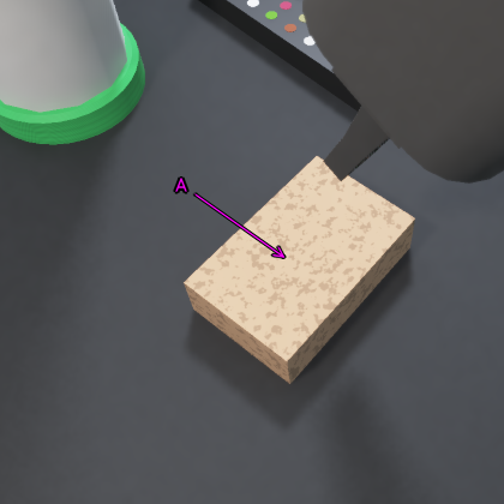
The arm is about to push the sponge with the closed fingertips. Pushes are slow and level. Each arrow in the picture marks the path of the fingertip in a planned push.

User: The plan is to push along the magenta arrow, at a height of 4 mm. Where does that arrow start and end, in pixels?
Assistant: From [195, 194] to [283, 256]

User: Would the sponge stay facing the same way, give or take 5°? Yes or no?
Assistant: Yes
